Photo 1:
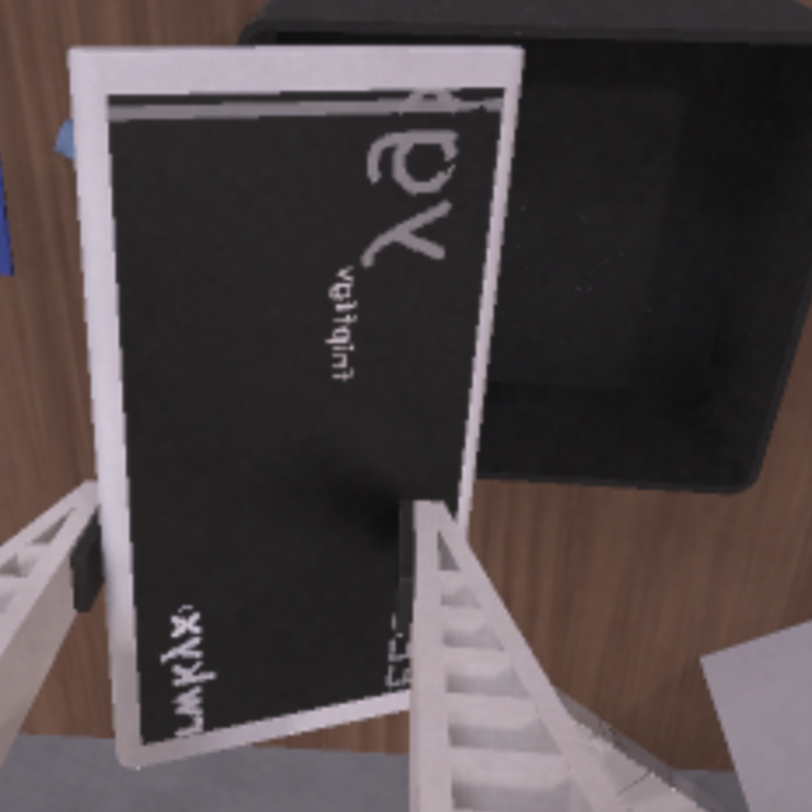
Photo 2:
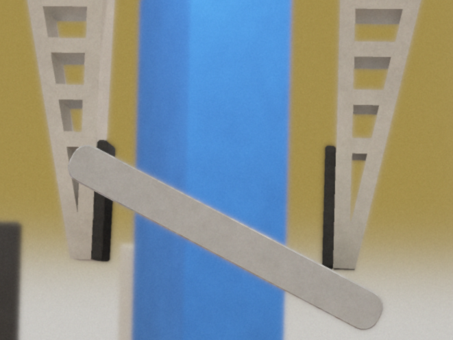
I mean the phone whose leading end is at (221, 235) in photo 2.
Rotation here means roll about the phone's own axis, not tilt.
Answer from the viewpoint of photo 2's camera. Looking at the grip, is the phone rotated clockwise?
Yes
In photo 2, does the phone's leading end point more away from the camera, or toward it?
Toward
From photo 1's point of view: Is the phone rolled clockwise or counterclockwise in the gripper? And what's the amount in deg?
Counterclockwise, 26°
